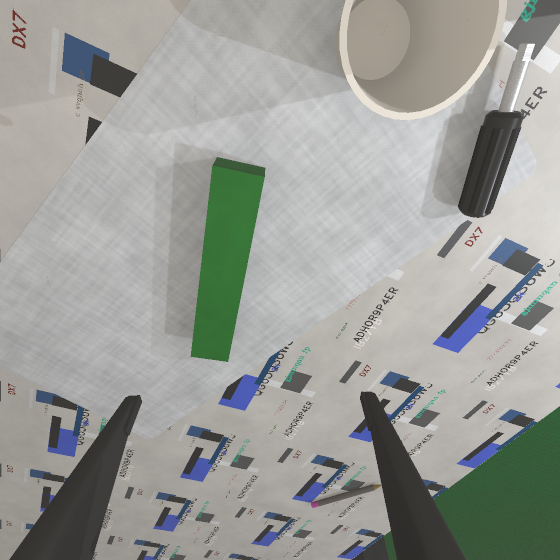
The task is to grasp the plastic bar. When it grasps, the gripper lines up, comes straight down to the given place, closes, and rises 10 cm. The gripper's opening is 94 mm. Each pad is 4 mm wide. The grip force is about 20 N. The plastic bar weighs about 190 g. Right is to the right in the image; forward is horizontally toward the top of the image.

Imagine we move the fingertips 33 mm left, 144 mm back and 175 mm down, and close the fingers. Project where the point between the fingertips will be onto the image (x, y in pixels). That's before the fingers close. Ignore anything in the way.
(235, 349)

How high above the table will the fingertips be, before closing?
11 mm

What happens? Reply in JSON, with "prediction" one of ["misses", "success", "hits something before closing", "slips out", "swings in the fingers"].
{"prediction": "slips out"}
